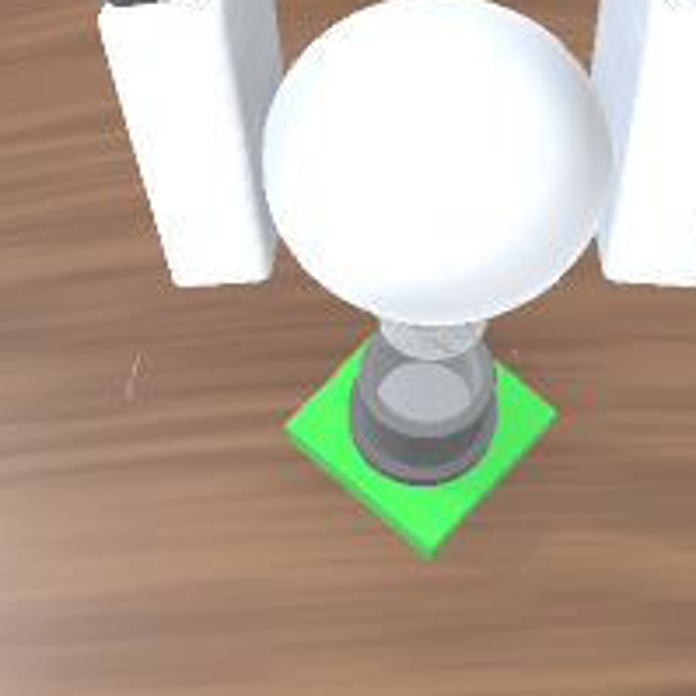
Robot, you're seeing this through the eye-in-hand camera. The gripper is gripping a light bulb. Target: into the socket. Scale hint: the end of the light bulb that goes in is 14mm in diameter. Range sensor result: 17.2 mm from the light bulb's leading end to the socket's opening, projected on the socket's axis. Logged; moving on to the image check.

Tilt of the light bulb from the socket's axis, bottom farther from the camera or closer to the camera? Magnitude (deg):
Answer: Closer, 1°

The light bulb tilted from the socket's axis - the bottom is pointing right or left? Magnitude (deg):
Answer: Right, 2°
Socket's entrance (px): (427, 372)
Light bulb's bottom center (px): (432, 312)
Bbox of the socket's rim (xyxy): [373, 324, 481, 422]
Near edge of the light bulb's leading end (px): (426, 361)
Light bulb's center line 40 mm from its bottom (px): (438, 107)
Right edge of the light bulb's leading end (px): (487, 318)
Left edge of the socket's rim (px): (373, 366)
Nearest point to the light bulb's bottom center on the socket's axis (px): (434, 320)
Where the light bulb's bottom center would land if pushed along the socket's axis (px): (426, 364)
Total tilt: 2°
